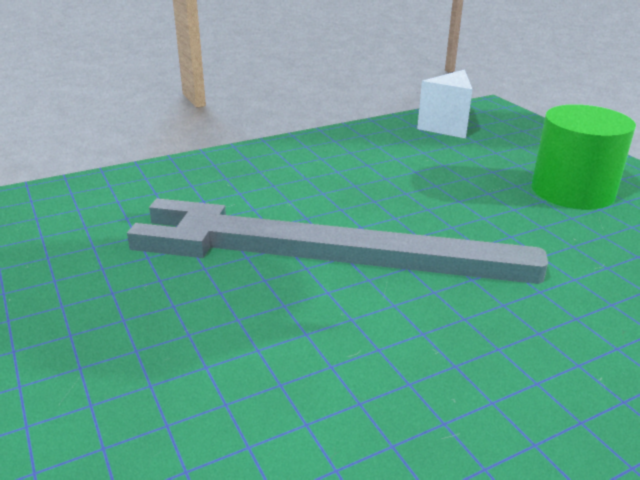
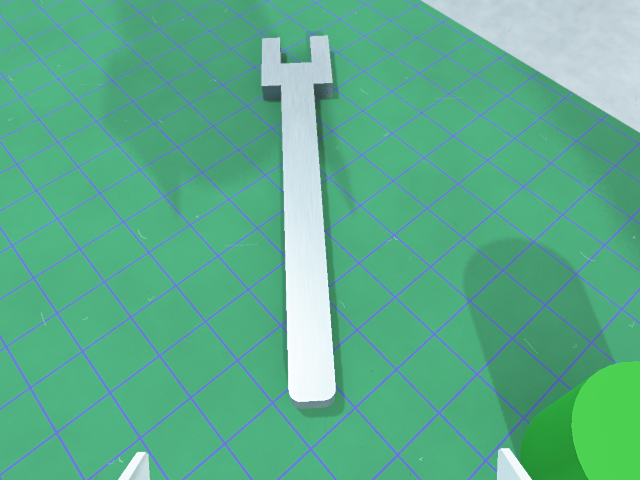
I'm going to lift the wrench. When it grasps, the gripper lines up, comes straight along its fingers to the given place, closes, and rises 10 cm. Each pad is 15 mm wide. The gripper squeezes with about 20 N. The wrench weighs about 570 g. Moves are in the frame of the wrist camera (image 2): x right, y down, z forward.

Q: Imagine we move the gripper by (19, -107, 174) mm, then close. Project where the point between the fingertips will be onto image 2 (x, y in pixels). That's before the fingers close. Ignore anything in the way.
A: (353, 159)

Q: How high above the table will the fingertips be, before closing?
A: 9 mm

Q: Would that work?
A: Yes.

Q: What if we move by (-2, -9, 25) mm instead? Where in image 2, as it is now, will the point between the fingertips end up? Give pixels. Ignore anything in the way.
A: (316, 407)

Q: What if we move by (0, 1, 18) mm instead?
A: (322, 451)

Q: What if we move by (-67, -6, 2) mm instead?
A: (63, 448)

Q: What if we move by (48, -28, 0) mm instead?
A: (514, 365)

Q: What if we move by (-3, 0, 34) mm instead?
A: (312, 426)

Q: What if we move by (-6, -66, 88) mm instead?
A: (306, 224)
